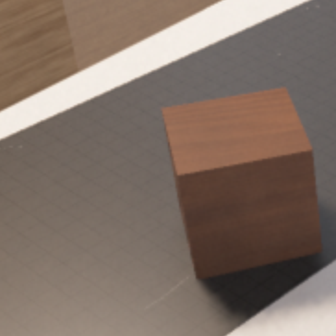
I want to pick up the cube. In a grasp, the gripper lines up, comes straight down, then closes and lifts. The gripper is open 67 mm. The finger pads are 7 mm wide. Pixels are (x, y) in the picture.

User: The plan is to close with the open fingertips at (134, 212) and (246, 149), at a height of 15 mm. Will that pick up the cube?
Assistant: No.
